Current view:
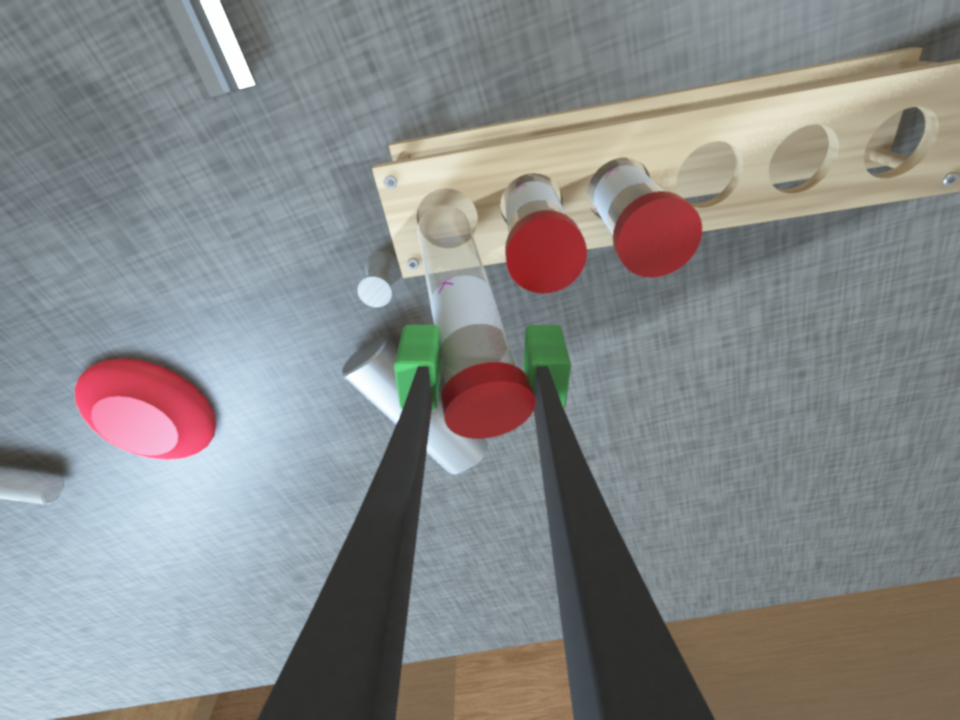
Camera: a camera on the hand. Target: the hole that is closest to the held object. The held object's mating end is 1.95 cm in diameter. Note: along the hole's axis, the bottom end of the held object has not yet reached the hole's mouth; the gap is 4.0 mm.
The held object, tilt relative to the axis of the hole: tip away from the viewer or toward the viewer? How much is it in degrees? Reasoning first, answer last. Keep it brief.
Tip at (443, 228)
50 mm back along its center line: (465, 316)
If it were straight, that would be at (432, 289)
The difference has a component of 23.9 px away from the viewer
At about 3.0 px/mm, that's 23.9 / 3.0 = 8.0 mm
Its back end leans asin(8.0 / 50) = 9° that way, so its tip points toward the viewer
=> 9 degrees toward
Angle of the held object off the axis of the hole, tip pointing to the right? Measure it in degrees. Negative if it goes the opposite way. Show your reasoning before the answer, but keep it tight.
Tip at (443, 228)
50 mm back along its center line: (465, 316)
If it were straight, that would be at (432, 289)
The difference has a component of 38.7 px to the right
At about 3.41 px/mm, that's 38.7 / 3.41 = 11.3 mm
Its back end leans asin(11.3 / 50) = 13° that way, so its tip points to the left
=> -13
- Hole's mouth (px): (447, 219)
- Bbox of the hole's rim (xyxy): [416, 188, 477, 248]
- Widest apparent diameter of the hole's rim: 62 px
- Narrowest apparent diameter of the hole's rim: 59 px
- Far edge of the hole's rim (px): (442, 247)
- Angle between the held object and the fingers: 16 degrees
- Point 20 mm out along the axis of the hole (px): (443, 239)
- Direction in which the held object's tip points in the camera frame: [-0.19, -0.72, 0.67]
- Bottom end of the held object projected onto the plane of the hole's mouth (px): (443, 224)
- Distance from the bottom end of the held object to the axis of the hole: 2.3 mm
